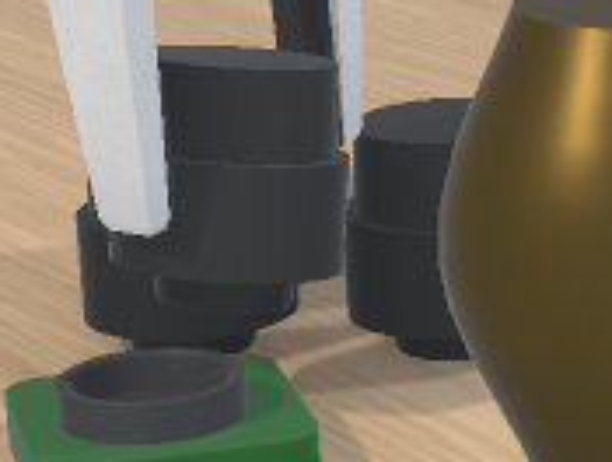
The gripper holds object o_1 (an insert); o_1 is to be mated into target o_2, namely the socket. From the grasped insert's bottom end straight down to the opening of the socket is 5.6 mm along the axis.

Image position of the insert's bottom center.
(223, 302)
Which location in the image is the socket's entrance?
(150, 375)
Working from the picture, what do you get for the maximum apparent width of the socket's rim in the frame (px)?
161 px
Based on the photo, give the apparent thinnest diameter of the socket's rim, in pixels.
48 px
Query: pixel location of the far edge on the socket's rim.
(149, 352)
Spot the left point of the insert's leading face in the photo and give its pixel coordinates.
(158, 299)
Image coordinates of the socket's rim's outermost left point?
(70, 381)
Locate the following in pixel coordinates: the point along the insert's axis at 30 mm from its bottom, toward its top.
(235, 103)
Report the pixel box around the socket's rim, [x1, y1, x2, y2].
[70, 351, 230, 400]
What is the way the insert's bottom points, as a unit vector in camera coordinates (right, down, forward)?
[-0.07, 0.99, 0.15]
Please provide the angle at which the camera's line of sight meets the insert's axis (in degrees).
79.9°
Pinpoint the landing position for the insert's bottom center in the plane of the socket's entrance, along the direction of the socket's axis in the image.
(226, 338)
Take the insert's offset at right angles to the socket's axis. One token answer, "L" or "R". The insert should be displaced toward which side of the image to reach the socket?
L
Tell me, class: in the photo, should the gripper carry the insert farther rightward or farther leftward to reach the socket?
It should carry it farther leftward.
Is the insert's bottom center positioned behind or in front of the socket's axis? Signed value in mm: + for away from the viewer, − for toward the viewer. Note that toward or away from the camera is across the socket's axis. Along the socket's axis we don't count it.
15.8
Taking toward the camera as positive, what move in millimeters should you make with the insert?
15.8 mm
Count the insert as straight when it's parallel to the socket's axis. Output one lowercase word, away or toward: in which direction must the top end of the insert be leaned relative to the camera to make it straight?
toward
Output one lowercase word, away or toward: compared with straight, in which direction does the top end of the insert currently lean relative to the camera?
away
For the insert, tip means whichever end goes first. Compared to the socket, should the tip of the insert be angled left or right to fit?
Right.
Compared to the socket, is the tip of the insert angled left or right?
Left.
